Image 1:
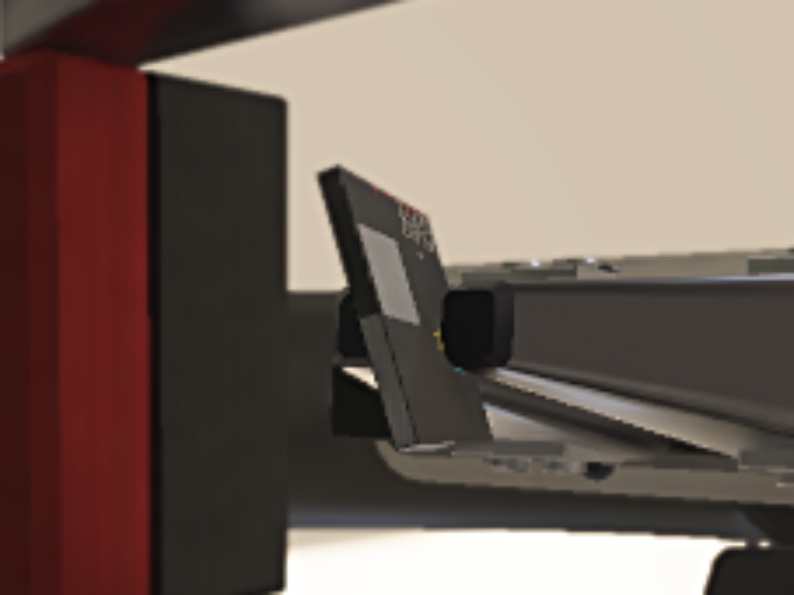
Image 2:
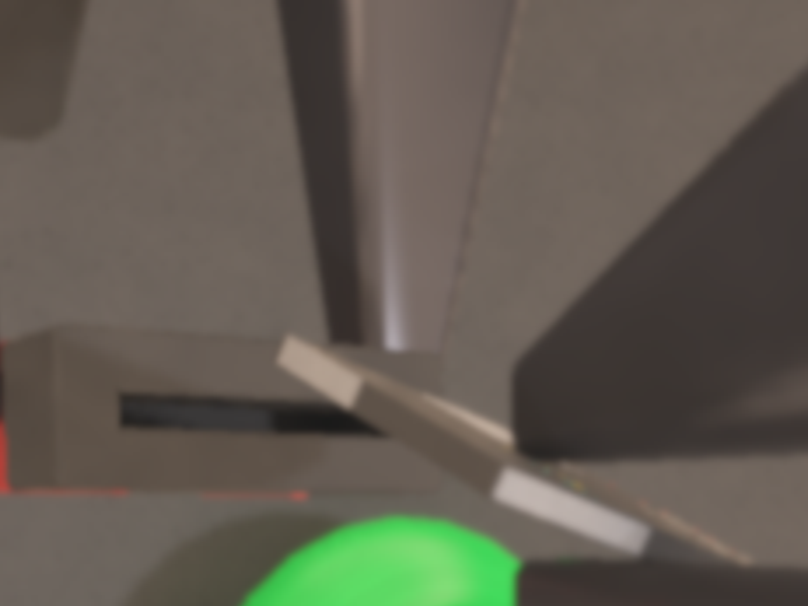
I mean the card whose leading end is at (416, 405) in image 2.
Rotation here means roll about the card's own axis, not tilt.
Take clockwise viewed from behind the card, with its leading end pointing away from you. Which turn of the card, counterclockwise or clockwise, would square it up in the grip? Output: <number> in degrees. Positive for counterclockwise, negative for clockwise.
18.3
